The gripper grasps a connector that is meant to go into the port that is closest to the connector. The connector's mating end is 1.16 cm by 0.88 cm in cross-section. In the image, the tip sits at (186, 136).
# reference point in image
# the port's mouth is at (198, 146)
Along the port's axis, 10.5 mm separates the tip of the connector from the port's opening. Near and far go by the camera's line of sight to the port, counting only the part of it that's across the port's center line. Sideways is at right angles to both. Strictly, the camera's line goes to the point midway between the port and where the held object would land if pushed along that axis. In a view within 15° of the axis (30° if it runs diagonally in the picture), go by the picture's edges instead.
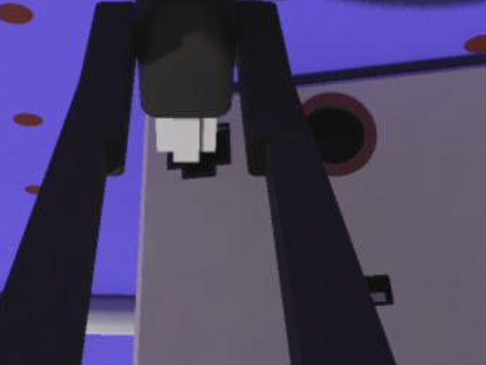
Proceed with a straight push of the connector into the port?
Not yet. Tilt the connector's rear end 16° left, pivoting on its tip. Shift the connector 1.3 mm right and 1.9 mm away from the camera. Then guide it straight in.
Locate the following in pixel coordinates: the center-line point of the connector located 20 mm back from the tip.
(186, 77)
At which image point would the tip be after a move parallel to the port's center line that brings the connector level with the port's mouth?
(198, 156)
